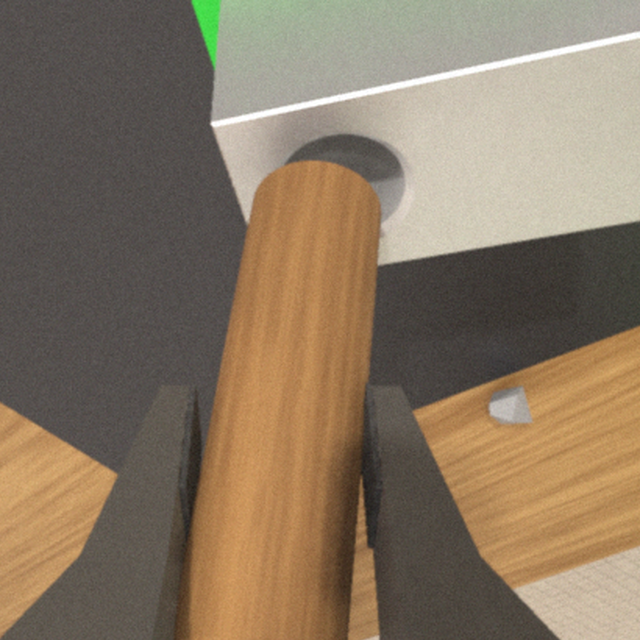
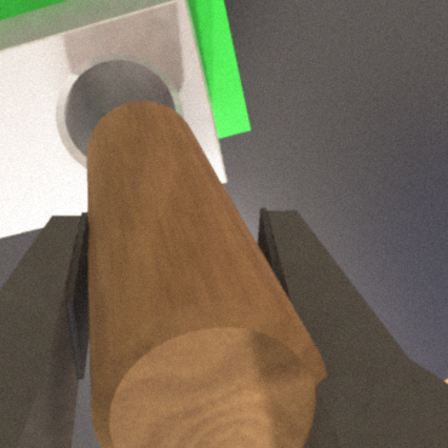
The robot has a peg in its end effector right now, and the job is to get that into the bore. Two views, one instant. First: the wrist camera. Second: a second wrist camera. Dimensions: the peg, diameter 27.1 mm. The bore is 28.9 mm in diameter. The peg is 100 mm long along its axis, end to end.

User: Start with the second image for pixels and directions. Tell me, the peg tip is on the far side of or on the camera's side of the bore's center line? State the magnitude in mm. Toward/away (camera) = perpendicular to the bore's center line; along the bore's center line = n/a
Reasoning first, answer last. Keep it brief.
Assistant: The second image: tip at (141, 154), bore at (119, 119)
The first image: tip at (317, 205), bore at (341, 194)
Let g be the gap along the axis, d the offset away from the second image's camera, and s the offset to the right in the second image
s ≈ 6.8 mm
In the second image it looks 7.0 mm out along the axis: 0.3 g + 0.95 d - 0.06 s = 7.0
In the first image it looks 1.7 mm out along the axis: 0.64 g - 0.73 d - 0.23 s = 1.7
Solving: g = 10.3 mm, d = 4.5 mm
Answer: far side, 4.5 mm
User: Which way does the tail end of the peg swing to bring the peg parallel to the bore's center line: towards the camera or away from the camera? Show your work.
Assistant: Tip at (141, 154)
50 mm back along its center line: (164, 236)
If it were straight, that would be at (131, 251)
The difference has a component of 19.4 px towards the camera
At about 4.94 px/mm, that's 19.4 / 4.94 = 3.9 mm
Its tail end leans asin(3.9 / 50) = 4° that way, so its tip points away from the camera
Answer: away
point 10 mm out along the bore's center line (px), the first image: (343, 225)
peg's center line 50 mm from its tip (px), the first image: (290, 402)
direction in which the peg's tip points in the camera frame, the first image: [0.12, -0.84, 0.52]
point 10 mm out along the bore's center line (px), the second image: (116, 131)
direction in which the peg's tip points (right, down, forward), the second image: [-0.10, -0.44, 0.89]
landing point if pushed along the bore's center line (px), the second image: (143, 140)
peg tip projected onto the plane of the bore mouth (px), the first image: (316, 173)
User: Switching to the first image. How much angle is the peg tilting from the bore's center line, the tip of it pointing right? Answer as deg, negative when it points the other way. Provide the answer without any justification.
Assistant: 7
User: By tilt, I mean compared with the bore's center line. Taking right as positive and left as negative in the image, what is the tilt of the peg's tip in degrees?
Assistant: 7°
